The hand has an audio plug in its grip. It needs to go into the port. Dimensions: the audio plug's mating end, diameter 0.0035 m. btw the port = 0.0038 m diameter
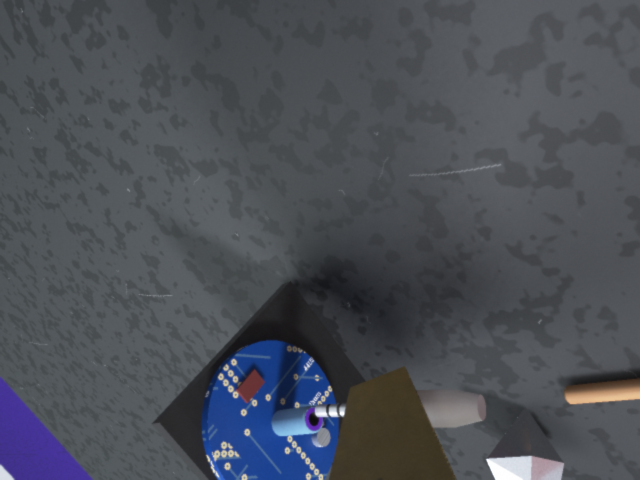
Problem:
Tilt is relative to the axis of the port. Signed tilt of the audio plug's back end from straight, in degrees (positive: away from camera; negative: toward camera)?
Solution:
+14°

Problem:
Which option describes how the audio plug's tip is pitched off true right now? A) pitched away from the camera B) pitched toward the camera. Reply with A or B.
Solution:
B

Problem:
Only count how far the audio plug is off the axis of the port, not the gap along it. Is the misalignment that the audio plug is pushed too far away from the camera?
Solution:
Yes

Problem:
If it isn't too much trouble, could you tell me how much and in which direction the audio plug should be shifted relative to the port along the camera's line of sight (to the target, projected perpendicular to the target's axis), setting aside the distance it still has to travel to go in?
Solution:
1 mm toward the camera

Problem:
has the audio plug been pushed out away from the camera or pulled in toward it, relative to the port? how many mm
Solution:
pushed out away from the camera, 1 mm

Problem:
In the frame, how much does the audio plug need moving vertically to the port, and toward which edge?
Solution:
2 mm, toward the bottom edge

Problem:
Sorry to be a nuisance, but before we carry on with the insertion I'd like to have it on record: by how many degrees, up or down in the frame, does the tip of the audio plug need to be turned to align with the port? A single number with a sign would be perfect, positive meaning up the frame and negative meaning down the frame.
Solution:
-5°
